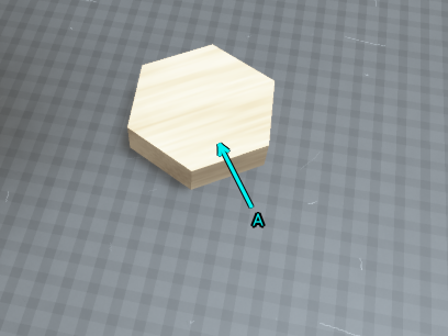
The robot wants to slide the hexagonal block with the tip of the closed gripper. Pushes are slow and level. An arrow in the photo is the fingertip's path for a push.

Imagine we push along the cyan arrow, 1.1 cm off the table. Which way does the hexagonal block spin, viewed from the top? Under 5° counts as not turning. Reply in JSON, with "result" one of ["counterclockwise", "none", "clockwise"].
{"result": "none"}
